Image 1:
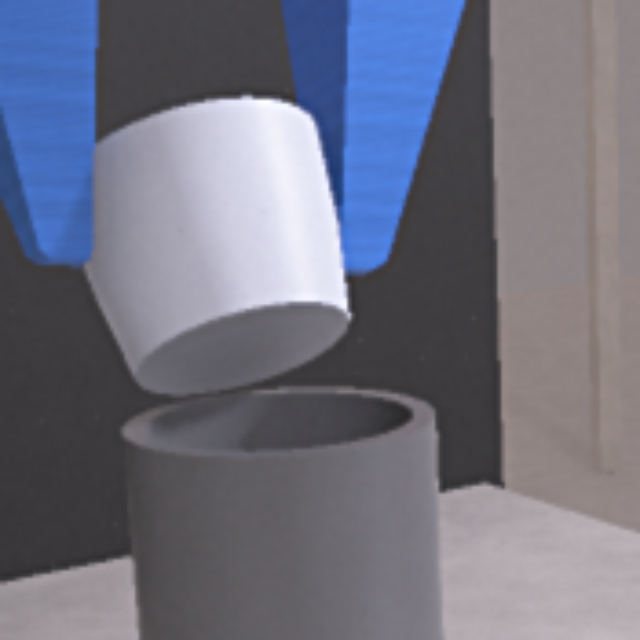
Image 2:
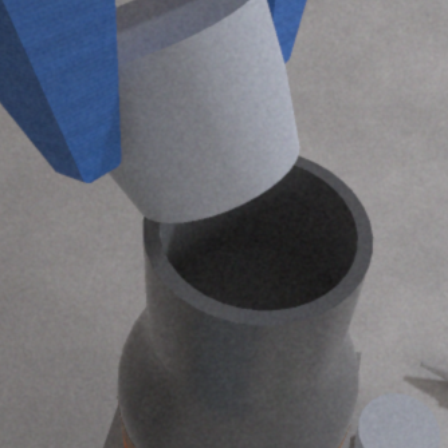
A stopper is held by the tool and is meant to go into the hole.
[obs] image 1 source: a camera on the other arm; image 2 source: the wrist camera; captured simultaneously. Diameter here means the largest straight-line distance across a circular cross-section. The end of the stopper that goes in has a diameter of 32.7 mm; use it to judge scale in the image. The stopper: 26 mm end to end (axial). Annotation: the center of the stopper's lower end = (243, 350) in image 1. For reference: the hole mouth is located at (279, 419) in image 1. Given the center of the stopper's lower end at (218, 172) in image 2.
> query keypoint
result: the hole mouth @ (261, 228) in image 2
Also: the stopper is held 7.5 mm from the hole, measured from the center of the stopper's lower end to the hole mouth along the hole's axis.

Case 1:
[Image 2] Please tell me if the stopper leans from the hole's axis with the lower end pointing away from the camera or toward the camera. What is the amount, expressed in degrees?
19° toward
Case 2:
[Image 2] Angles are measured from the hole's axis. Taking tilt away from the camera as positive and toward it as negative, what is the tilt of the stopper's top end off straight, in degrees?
+19°
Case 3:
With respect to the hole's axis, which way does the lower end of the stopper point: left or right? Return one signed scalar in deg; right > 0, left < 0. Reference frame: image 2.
26
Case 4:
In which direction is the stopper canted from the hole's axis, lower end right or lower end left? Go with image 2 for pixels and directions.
right
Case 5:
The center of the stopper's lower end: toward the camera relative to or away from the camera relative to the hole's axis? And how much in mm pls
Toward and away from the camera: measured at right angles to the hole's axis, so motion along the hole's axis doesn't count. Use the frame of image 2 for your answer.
4.8 mm away
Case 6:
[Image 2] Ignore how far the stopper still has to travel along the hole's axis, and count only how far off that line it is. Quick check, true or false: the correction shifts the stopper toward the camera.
True
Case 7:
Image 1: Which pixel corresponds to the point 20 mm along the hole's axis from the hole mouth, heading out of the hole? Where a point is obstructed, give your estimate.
(269, 258)
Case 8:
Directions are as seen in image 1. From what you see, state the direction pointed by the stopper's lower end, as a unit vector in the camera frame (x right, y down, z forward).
[0.28, 0.92, -0.26]
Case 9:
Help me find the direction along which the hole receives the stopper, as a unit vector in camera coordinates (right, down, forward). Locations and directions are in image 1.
[0.05, 0.97, 0.23]
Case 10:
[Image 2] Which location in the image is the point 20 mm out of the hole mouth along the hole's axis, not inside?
(272, 143)
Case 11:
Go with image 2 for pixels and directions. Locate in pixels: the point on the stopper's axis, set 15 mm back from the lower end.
(180, 89)
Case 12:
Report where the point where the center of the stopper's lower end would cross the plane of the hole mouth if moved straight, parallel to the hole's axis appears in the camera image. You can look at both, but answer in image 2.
(216, 202)
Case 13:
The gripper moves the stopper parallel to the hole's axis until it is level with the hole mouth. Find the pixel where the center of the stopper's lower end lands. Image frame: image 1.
(246, 407)
